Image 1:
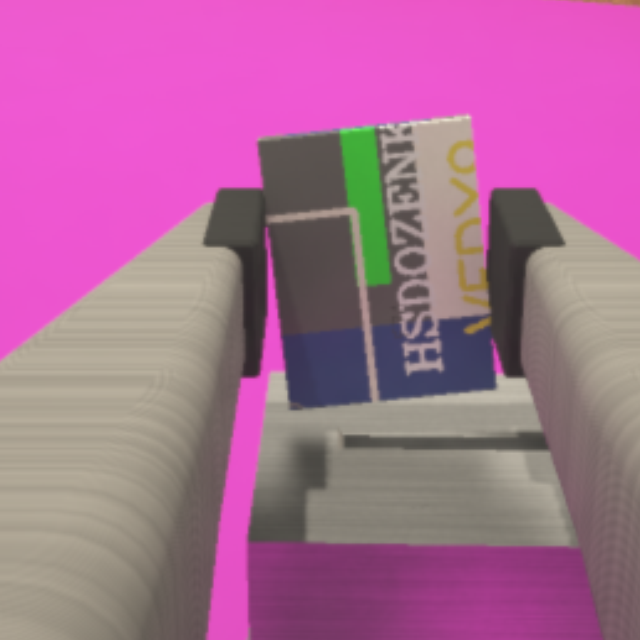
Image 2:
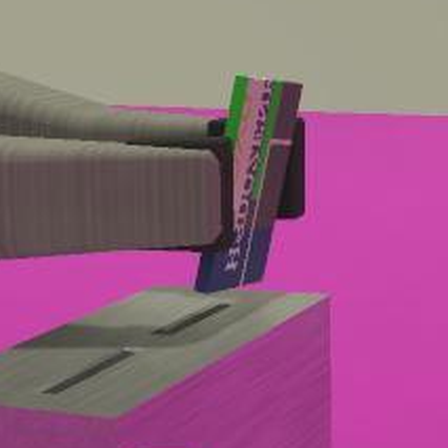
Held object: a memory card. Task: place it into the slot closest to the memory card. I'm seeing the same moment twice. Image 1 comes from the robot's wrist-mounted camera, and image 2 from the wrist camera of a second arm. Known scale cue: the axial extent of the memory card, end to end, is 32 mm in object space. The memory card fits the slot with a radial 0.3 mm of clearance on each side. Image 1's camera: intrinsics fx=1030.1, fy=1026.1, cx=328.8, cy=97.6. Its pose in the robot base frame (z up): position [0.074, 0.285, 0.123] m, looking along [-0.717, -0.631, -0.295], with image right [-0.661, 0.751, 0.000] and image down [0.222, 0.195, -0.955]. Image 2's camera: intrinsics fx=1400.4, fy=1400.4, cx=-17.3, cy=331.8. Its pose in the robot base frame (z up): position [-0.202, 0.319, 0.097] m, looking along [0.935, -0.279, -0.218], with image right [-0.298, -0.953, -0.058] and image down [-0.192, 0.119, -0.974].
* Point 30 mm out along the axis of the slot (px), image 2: (190, 118)
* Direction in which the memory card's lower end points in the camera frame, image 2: [-0.16, 0.96, 0.22]

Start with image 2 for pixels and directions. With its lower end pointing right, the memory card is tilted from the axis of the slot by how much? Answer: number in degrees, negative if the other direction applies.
-12.2

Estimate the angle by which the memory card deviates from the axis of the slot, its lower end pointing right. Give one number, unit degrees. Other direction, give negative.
-12.2
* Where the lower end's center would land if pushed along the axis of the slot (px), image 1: (392, 424)
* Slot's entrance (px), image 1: (450, 439)
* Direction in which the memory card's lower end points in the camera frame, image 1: [0.11, 0.99, 0.11]
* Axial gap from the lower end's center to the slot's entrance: 4 mm

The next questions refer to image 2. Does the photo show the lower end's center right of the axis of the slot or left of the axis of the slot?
Right

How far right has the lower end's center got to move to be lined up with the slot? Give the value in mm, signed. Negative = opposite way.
-5

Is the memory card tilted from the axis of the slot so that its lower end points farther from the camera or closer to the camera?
Closer

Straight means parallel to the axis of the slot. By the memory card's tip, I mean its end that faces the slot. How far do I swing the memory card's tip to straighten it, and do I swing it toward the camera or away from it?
2.0°, away from the camera

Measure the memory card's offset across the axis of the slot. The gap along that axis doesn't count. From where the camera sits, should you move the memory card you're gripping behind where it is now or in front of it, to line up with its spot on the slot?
In front

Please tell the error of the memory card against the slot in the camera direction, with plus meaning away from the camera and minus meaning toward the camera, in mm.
+5 mm
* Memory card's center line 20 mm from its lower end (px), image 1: (374, 230)
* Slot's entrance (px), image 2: (195, 316)
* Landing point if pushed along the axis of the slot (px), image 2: (230, 309)
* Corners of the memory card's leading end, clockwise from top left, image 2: (193, 291), (250, 279), (262, 282), (206, 294)
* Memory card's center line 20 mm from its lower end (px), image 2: (255, 158)

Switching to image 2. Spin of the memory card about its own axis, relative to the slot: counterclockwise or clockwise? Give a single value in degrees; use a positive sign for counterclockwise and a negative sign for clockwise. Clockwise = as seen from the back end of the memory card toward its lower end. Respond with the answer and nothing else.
1.2
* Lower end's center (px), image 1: (392, 397)
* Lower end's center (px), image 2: (229, 286)
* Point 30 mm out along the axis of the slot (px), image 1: (460, 197)

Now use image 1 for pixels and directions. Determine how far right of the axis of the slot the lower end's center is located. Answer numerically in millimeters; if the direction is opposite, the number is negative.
-7
